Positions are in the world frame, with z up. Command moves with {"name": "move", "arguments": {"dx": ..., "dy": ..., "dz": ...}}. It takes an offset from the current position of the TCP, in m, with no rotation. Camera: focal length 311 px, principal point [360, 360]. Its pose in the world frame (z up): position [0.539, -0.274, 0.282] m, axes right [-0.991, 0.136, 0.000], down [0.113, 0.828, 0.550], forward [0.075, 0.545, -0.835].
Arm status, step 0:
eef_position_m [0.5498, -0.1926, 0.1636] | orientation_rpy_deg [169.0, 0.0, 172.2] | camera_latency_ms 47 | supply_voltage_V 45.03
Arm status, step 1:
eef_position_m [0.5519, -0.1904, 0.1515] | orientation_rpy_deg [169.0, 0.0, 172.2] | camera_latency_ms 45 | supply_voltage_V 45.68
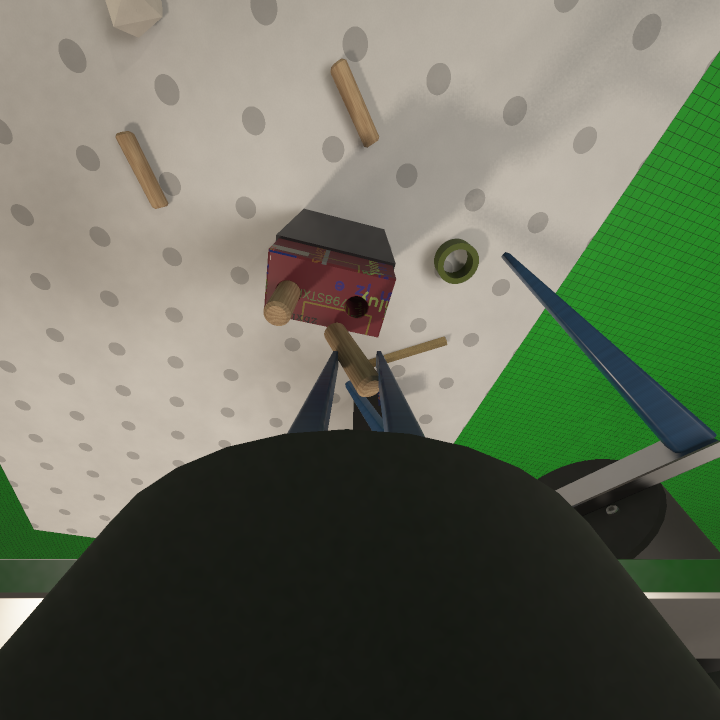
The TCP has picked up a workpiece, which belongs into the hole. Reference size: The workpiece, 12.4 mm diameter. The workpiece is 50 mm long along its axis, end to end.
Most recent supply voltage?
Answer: 45.68 V
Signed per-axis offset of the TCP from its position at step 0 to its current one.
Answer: [0.0021, 0.0022, -0.0121]
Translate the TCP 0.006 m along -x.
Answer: {"name": "move", "arguments": {"dx": -0.0060, "dy": 0.0000, "dz": 0.0000}}
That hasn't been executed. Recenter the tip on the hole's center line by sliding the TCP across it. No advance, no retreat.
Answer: {"name": "move", "arguments": {"dx": -0.0139, "dy": -0.0103, "dz": 0.0000}}
